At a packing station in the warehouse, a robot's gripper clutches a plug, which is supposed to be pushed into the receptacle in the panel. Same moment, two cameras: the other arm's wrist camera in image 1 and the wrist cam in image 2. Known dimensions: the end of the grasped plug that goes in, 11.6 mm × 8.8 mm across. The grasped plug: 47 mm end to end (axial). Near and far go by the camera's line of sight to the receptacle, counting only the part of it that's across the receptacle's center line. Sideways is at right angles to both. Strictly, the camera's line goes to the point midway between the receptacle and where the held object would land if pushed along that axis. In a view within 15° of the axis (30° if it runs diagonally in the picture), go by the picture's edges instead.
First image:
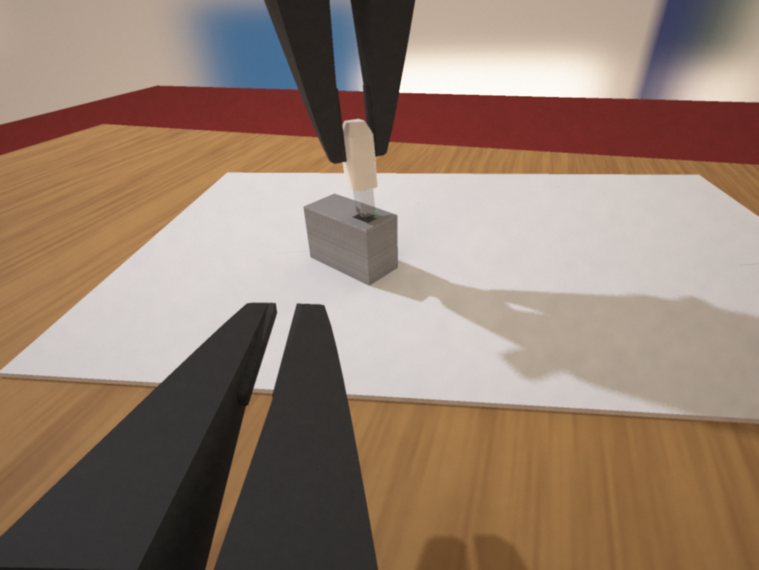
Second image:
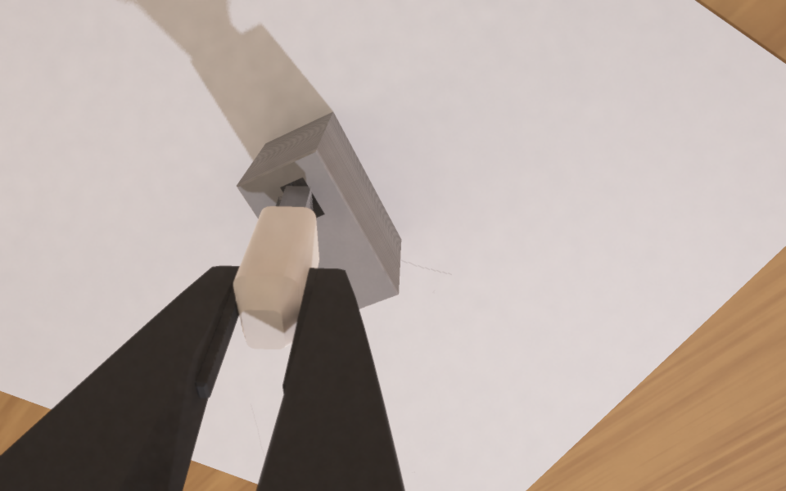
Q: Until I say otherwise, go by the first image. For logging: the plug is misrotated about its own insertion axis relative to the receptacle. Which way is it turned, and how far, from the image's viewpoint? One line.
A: clockwise 26.7 degrees
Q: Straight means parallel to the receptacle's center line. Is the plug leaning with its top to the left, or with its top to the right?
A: Top to the left
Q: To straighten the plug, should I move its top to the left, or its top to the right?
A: Top to the right
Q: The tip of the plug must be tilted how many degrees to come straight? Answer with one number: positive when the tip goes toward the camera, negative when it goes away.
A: -5.8°
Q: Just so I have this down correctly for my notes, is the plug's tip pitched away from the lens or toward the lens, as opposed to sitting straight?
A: Toward
